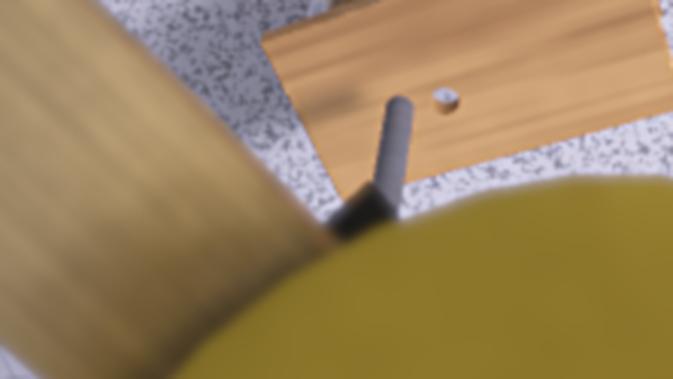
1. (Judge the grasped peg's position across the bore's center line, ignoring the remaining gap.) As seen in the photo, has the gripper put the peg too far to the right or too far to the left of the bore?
It has put it too far to the left.
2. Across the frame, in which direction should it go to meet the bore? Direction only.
right
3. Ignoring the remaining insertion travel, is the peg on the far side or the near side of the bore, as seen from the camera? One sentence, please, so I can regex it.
It is on the near side.
